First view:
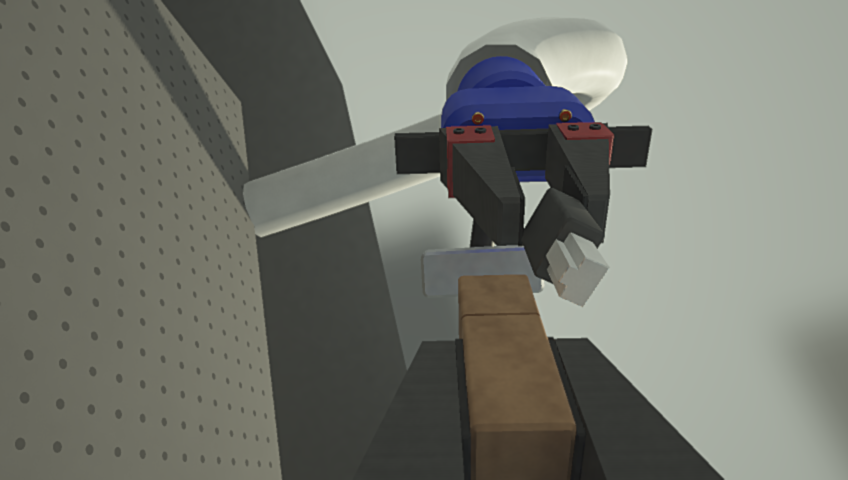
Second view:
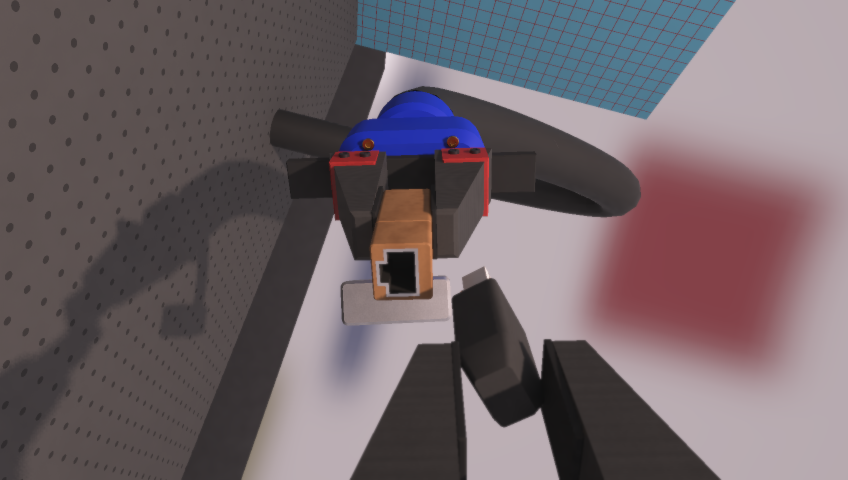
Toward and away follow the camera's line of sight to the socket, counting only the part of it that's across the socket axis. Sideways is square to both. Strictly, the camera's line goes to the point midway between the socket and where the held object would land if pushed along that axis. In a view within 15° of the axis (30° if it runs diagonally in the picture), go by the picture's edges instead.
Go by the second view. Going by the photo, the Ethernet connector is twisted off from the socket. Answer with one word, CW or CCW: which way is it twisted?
CCW
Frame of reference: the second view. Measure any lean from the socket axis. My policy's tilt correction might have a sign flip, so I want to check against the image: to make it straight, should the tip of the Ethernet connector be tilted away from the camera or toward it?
The tip should be tilted toward the camera.
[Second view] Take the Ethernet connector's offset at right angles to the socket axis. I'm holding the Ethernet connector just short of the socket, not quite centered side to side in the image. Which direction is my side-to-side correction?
Leftward.
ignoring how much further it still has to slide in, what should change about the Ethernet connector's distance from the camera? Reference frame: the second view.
make it closer
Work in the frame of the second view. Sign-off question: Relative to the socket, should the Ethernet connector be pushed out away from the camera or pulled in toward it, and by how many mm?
In toward the camera, 5.3 mm
